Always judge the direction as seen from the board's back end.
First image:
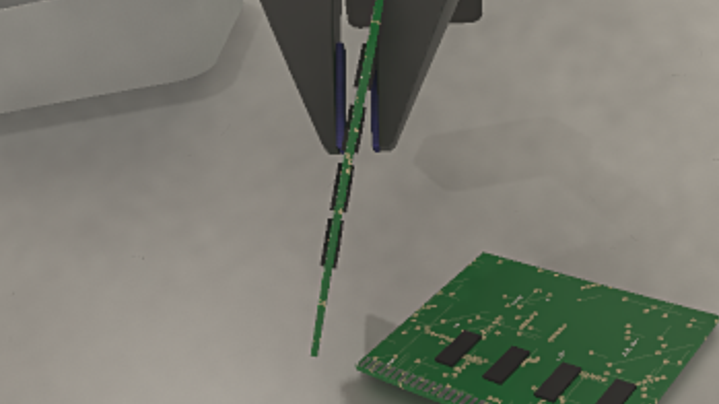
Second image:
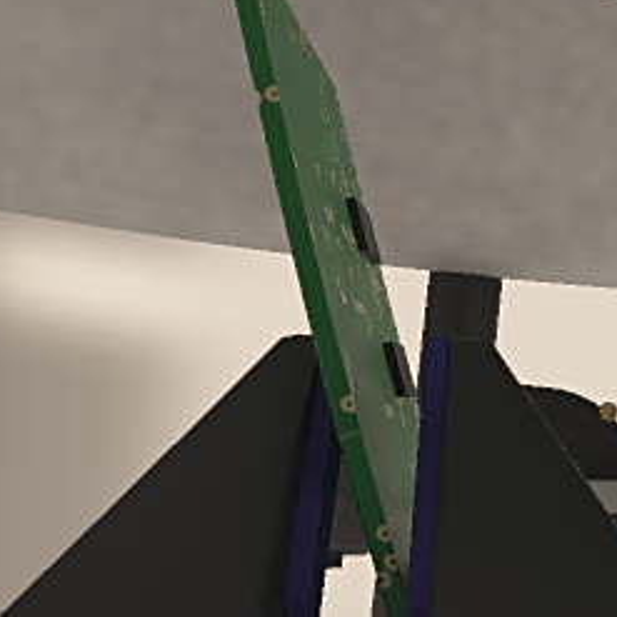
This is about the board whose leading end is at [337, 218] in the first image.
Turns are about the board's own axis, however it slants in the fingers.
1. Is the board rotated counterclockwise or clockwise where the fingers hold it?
counterclockwise
